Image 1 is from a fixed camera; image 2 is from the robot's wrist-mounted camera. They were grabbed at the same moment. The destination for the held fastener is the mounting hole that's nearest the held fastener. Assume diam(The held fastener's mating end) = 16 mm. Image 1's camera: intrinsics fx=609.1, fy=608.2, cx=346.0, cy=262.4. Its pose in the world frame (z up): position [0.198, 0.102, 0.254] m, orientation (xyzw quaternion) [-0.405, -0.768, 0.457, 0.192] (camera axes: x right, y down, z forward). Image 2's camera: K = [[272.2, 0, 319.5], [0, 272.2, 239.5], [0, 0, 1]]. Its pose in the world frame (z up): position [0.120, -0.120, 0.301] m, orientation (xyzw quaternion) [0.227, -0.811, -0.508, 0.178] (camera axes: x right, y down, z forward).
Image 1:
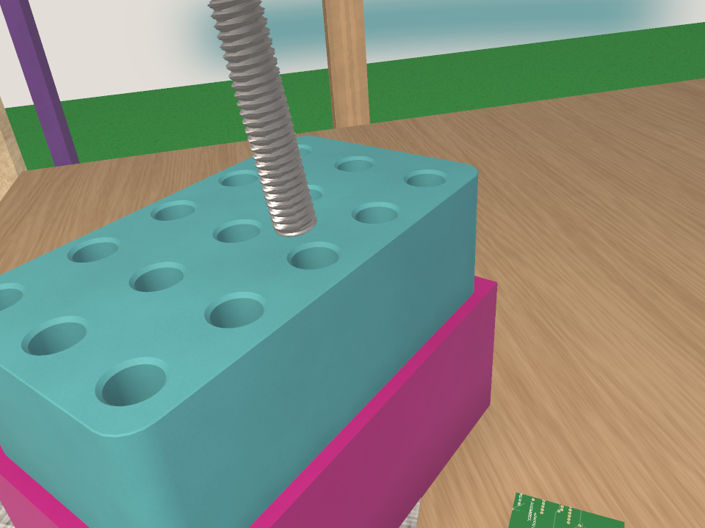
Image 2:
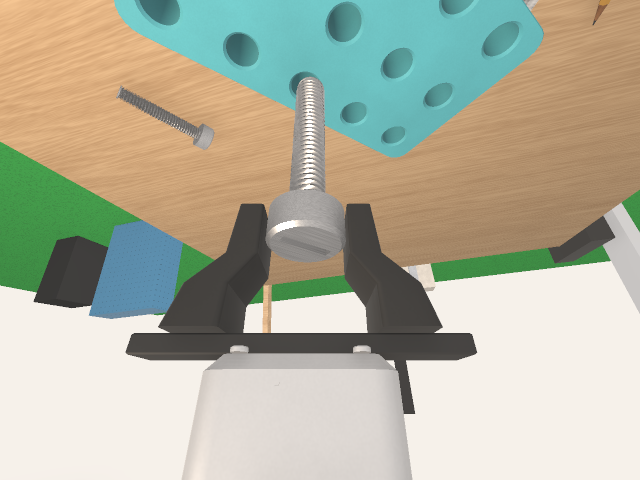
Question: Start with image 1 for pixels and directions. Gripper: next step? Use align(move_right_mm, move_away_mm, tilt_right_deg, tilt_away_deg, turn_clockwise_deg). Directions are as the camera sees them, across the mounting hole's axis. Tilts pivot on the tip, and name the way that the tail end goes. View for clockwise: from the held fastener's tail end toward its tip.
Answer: align(5.3, -3.9, 7, 2, 0)
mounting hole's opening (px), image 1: (314, 255)
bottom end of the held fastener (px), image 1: (295, 226)
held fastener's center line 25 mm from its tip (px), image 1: (278, 162)
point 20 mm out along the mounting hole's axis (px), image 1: (308, 204)
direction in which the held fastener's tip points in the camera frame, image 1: [0.19, 0.82, 0.54]
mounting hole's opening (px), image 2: (305, 87)
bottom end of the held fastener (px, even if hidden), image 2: (310, 89)
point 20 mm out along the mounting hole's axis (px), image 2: (306, 110)
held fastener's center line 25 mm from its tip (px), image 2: (309, 117)
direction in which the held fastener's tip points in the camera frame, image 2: [0.00, -0.86, 0.52]
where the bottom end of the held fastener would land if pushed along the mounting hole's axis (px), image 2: (309, 78)
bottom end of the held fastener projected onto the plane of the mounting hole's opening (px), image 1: (299, 251)
